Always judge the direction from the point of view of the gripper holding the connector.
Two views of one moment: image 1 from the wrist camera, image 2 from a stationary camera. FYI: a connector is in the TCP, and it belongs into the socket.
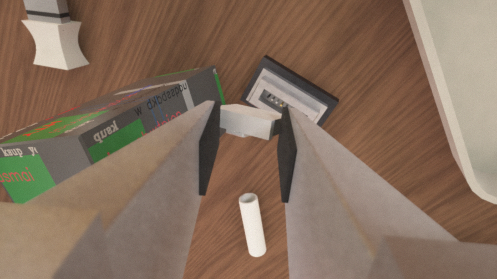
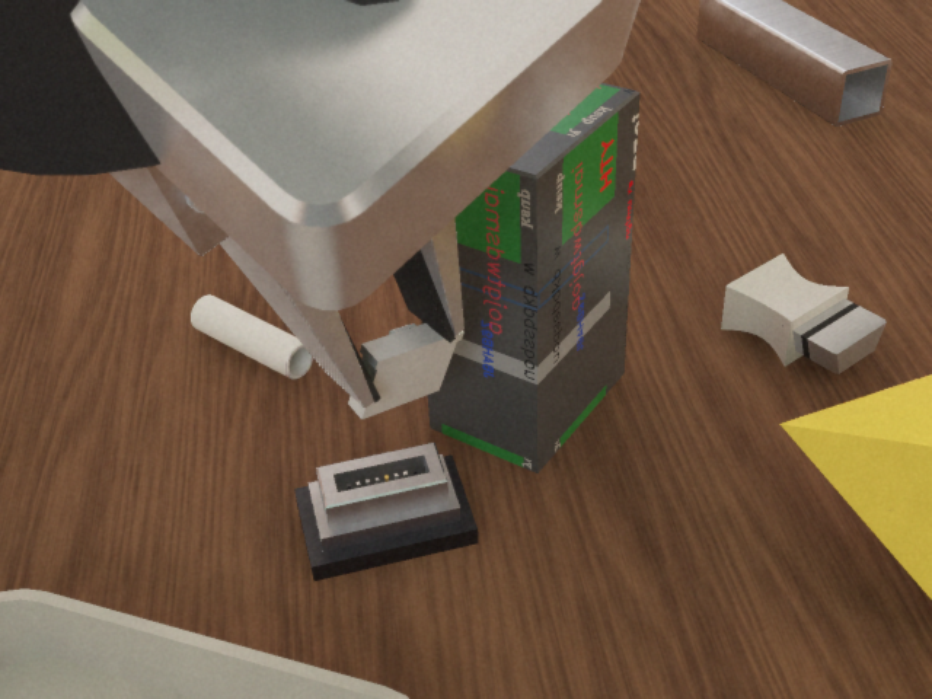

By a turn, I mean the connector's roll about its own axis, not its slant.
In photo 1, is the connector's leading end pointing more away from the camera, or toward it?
away
